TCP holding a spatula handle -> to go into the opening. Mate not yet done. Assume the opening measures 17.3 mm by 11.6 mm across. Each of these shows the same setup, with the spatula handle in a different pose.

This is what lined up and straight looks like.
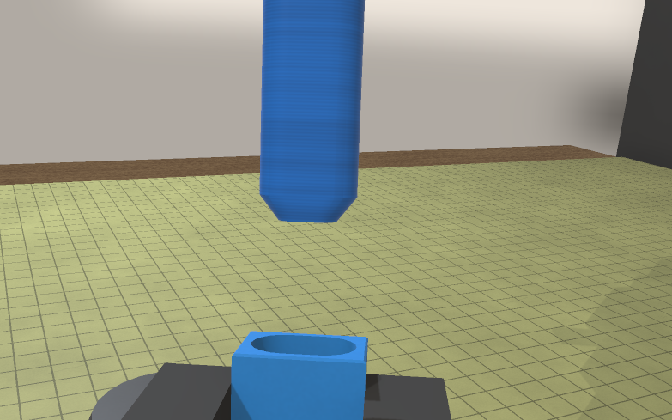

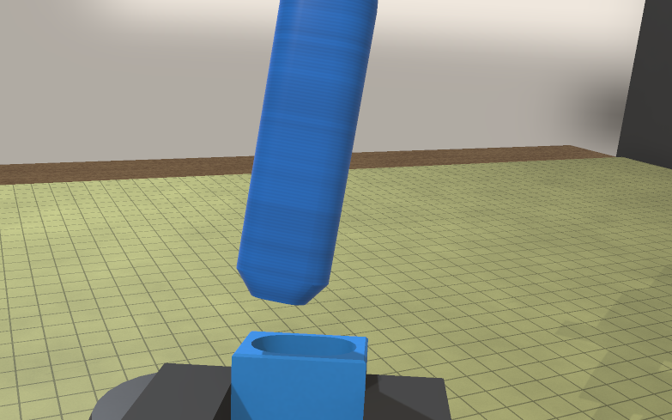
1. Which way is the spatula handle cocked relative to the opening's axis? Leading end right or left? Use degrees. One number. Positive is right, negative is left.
-8
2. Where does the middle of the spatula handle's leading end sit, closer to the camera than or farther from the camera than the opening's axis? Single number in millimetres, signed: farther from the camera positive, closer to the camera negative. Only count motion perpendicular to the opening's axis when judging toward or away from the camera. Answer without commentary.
3.0
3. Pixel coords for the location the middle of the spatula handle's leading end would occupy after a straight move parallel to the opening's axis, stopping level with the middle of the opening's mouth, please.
(277, 339)
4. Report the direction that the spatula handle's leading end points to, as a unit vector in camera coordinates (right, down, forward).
[-0.17, 0.98, 0.11]

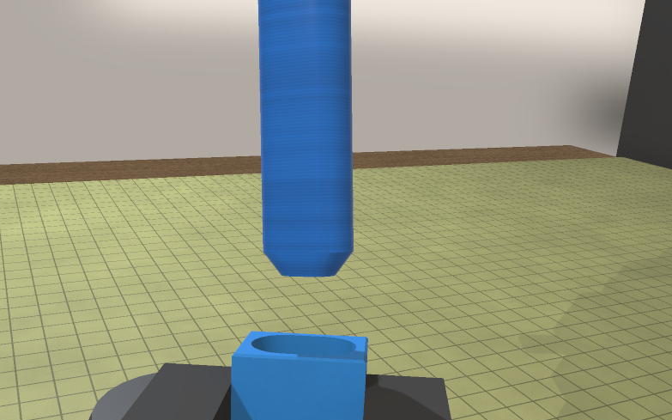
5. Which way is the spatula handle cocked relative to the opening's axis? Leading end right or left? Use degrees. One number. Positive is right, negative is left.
3
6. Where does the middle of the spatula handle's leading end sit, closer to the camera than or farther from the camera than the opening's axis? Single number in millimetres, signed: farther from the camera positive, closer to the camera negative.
3.5
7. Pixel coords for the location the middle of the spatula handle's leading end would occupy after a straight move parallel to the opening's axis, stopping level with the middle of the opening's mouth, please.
(306, 339)
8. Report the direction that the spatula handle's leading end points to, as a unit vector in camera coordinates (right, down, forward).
[0.01, 1.00, 0.07]

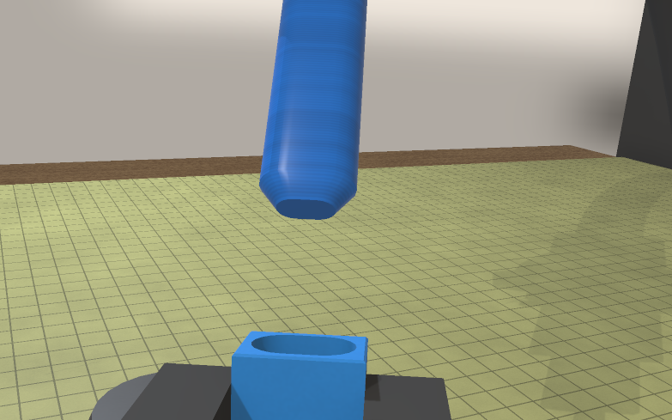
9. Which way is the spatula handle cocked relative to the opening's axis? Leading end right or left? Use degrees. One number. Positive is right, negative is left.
-3
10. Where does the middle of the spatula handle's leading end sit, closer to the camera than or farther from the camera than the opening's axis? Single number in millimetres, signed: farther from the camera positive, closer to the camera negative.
-2.1
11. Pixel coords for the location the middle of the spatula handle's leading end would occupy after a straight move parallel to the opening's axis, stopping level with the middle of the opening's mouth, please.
(301, 348)
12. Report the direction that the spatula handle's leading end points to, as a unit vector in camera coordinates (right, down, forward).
[-0.06, 0.89, -0.45]

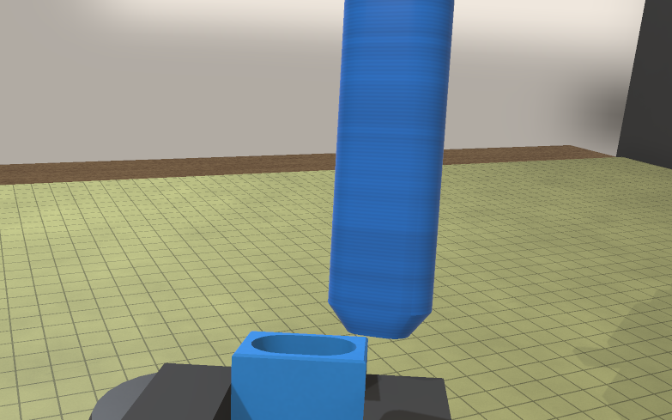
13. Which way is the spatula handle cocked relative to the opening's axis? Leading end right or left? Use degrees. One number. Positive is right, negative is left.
-1
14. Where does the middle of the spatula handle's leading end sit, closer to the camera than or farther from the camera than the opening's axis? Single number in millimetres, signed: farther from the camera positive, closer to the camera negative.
-9.9
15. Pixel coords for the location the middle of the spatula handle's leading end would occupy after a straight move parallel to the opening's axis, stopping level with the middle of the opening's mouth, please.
(376, 365)
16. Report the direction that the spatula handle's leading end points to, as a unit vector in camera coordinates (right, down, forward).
[-0.05, 0.99, 0.12]

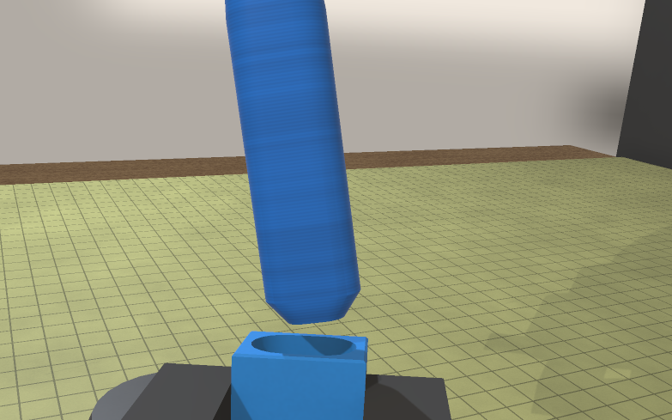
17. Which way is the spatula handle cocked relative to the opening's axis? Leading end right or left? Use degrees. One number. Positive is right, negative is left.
9
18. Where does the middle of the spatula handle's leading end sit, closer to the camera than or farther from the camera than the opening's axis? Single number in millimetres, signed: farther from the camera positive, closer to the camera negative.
-0.1
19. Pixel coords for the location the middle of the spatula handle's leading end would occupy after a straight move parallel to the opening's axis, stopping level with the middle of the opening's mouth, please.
(315, 345)
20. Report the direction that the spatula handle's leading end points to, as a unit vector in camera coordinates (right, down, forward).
[0.13, 0.98, 0.13]

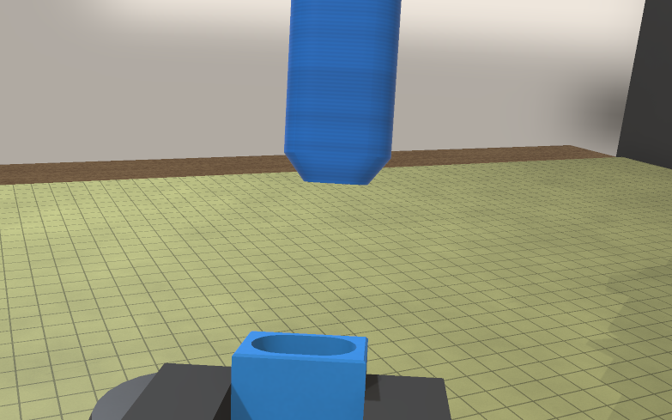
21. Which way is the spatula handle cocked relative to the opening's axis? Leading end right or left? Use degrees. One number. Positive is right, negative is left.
-1
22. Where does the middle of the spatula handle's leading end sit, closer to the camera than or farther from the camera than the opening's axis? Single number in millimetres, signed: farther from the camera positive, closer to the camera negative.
-9.0
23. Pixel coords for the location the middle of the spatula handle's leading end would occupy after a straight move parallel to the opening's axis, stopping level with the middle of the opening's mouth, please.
(329, 361)
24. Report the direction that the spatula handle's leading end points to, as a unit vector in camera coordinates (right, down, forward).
[-0.06, 0.99, 0.13]

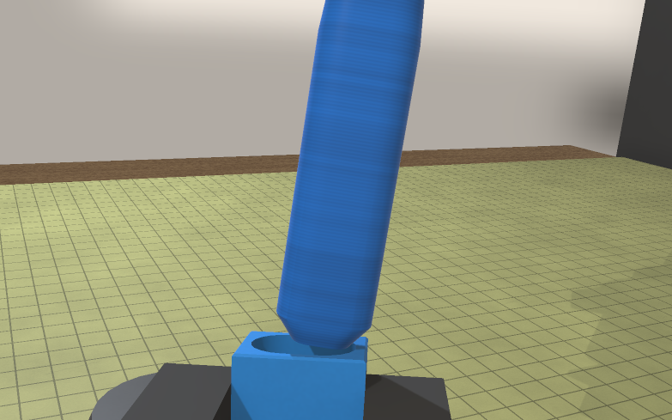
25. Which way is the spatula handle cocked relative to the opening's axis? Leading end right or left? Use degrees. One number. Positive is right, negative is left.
-7
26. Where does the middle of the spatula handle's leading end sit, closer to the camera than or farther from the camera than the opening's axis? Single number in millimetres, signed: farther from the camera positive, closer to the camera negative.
-0.6
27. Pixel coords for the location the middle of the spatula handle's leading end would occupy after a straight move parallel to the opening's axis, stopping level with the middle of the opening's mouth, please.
(319, 346)
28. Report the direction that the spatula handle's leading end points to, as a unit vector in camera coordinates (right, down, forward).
[-0.16, 0.97, 0.18]
